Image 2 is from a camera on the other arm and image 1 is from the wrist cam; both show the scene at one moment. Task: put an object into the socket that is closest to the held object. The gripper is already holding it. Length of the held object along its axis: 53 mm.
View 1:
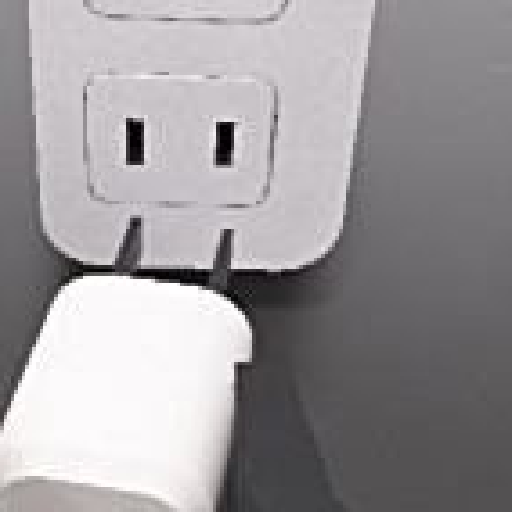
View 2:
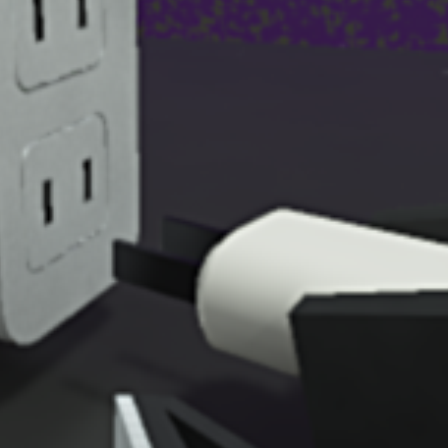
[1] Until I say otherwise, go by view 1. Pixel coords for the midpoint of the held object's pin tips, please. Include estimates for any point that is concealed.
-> [182, 239]

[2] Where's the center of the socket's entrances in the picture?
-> [180, 143]

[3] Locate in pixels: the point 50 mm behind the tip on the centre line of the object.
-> [98, 504]

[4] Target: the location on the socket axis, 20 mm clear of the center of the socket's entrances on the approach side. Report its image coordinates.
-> [180, 225]

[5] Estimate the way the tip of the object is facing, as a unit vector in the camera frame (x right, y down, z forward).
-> [0.16, -0.68, 0.72]

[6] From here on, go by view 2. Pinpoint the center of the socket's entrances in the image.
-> [68, 190]

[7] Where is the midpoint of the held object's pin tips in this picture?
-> [138, 245]

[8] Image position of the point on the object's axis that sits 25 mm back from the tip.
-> [278, 285]

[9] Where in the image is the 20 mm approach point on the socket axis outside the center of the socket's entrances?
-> [180, 207]

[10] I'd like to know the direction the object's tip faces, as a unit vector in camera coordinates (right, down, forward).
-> [-0.70, -0.21, 0.68]

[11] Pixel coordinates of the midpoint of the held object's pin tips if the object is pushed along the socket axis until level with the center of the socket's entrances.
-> [71, 234]

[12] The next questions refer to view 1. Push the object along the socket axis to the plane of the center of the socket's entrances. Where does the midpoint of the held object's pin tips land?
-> [181, 189]

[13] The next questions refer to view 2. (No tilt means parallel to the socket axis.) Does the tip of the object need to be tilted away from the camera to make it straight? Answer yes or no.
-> no

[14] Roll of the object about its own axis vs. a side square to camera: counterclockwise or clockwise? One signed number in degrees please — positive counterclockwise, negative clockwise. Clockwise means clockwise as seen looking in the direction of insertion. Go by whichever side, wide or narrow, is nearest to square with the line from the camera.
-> 27

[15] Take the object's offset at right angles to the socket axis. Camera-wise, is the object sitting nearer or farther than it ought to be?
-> farther

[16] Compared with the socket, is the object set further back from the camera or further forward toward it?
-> Further back

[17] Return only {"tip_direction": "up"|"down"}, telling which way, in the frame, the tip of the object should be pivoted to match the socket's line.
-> {"tip_direction": "down"}

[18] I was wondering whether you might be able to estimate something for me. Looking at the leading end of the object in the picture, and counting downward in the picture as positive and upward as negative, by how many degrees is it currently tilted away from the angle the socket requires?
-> -4°
